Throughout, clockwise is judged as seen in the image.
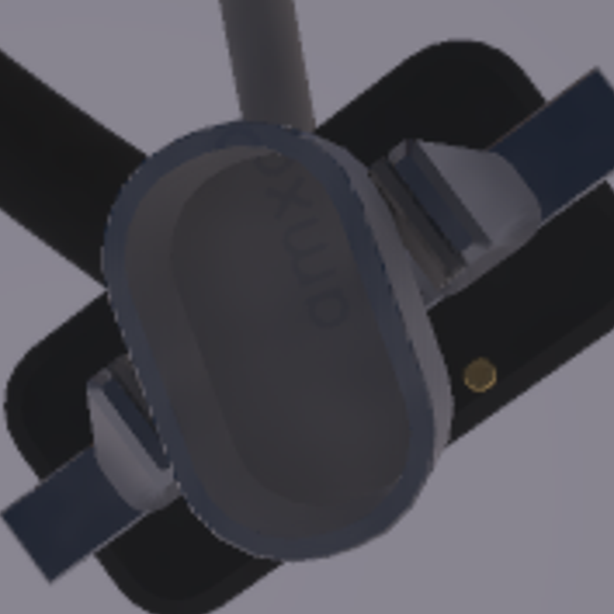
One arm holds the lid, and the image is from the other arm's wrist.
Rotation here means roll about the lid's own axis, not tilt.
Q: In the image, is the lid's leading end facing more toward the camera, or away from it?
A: toward
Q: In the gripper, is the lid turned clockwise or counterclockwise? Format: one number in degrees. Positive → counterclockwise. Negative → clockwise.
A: -17
